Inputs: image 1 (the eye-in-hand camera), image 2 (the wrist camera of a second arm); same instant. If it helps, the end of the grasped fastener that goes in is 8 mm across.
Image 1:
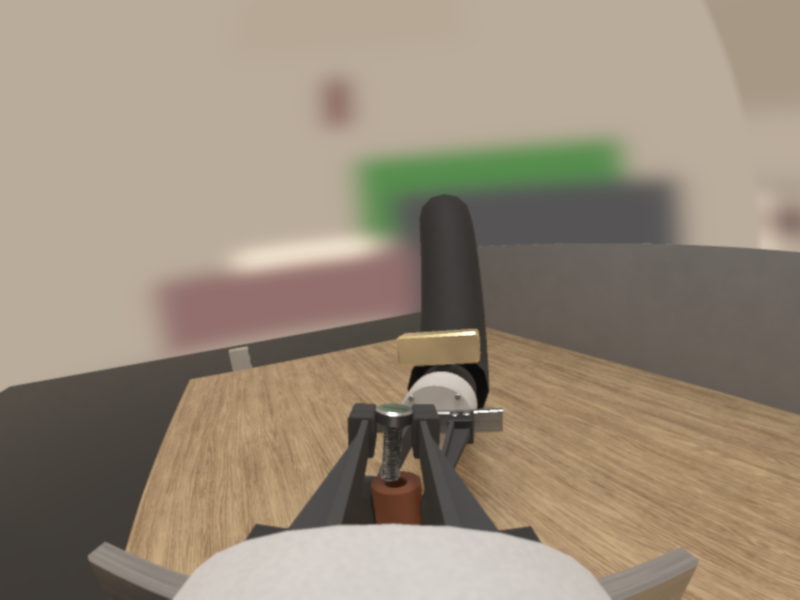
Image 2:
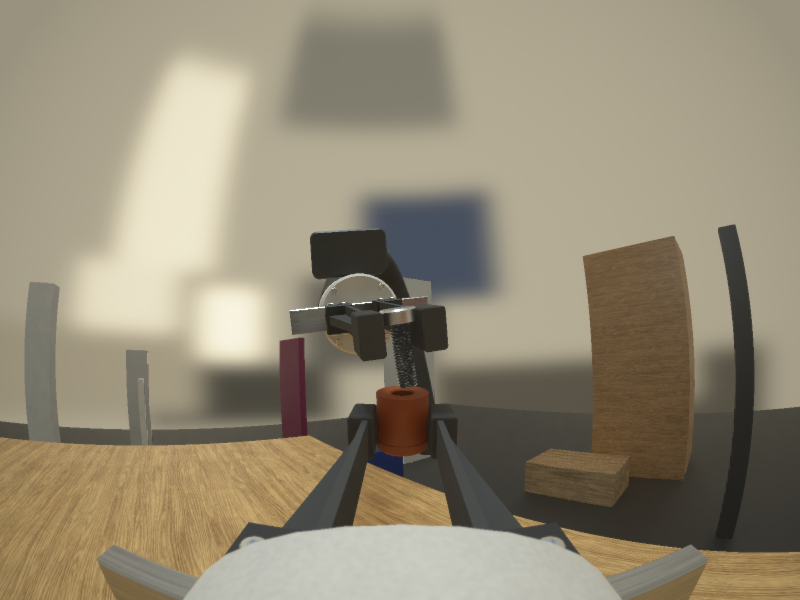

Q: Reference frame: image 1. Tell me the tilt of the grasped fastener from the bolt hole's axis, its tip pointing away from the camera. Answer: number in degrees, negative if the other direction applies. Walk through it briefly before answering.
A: If it were straight, the grasped fastener would be seen about 62° from end-on
It's seen about 61° from end-on
Its tail end leans 62 - 61 = 1° closer to the camera, so its tip points farther from the camera
Answer: 1
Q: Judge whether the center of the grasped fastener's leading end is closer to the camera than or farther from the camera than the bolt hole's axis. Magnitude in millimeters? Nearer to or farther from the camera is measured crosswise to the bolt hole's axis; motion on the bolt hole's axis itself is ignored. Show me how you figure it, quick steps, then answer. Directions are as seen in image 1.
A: Image 1: tip at (390,477), bolt hole at (396,482)
Image 2: tip at (408,385), bolt hole at (402,392)
Let g be the gap along the axis, d the offset away from image 1's camera, and s the offset to the right in image 1
s ≈ -2.3 mm
In image 1 it looks 2.4 mm out along the axis: 0.87 g + 0.49 d = 2.4
In image 2 it looks 2.6 mm out along the axis: 0.96 g - 0.26 d - 0.09 s = 2.6
Solving: g = 2.6 mm, d = 0.3 mm
Answer: Farther, 0.3 mm
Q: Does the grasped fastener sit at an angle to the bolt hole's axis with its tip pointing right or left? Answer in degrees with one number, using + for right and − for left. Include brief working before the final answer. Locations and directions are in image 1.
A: Tip at (390,477)
30 mm back along its center line: (394,412)
If it were straight, that would be at (383,412)
The difference has a component of 10.8 px right
At about 2.47 px/mm, that's 10.8 / 2.47 = 4.4 mm
Its tail end leans asin(4.4 / 30) = 8° that way, so its tip points left
Answer: -8
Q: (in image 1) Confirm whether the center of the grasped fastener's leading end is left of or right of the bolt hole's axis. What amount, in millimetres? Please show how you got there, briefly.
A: Tip at (390,477), bolt hole at (396,482)
Gap along the axis ≈ 2.6 mm
Pushed straight in, it lands at (390,482)
Its miss has a component of 5.4 px left
Scale that way ≈ 2.32 px/mm
Offset = 5.4 / 2.32 = 2.3 mm
Answer: Left, 2.3 mm
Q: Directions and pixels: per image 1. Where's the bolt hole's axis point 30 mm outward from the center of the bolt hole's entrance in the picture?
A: (389,418)
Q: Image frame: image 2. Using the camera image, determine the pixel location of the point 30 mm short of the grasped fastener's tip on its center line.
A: (397,313)
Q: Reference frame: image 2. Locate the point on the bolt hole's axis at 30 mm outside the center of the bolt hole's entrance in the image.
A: (402,319)
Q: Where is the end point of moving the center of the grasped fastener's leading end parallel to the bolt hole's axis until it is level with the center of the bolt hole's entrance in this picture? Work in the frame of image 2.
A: (408,391)
